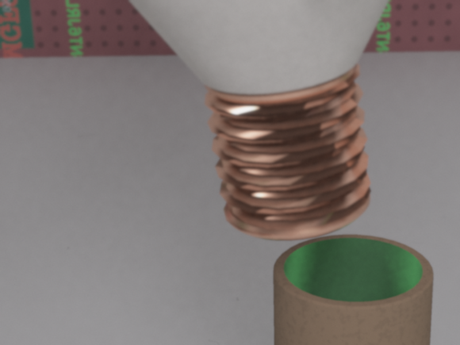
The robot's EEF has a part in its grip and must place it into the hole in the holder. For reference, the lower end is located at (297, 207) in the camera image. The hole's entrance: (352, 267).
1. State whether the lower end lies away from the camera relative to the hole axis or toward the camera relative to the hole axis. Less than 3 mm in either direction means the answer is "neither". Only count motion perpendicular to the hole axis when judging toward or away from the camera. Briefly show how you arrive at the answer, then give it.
Lower end at (297, 207), hole at (352, 267)
Gap along the axis ≈ 22.1 mm
Pushed straight in, it lands at (298, 319)
Its miss has a component of 52.5 px toward the camera
Scale that way ≈ 2.59 px/mm
Offset = 52.5 / 2.59 = 20.3 mm
Answer: Toward

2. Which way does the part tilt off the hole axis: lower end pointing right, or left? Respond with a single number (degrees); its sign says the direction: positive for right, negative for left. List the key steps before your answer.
Lower end at (297, 207)
30 mm back along its center line: (275, 40)
If it were straight, that would be at (297, 36)
The difference has a component of 21.2 px left
At about 6.26 px/mm, that's 21.2 / 6.26 = 3.4 mm
Its top leans asin(3.4 / 30) = 7° that way, so its lower end points right
Answer: +7

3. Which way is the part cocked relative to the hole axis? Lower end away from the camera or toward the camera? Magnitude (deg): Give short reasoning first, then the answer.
Lower end at (297, 207)
30 mm back along its center line: (275, 40)
If it were straight, that would be at (297, 36)
The difference has a component of 2.4 px toward the camera
At about 1.68 px/mm, that's 2.4 / 1.68 = 1.4 mm
Its top leans asin(1.4 / 30) = 3° that way, so its lower end points away from the camera
Answer: Away, 3 degrees

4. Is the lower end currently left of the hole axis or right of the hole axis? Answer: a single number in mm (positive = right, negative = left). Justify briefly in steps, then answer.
Lower end at (297, 207), hole at (352, 267)
Gap along the axis ≈ 22.1 mm
Pushed straight in, it lands at (298, 319)
Its miss has a component of 53.9 px left
Scale that way ≈ 5.37 px/mm
Offset = 53.9 / 5.37 = 10.0 mm
Answer: -10.0
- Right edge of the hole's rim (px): (422, 269)
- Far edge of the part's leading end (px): (299, 177)
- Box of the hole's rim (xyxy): [284, 237, 422, 301]
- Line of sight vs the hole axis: 63 degrees
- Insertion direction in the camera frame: [0.03, 0.92, 0.38]
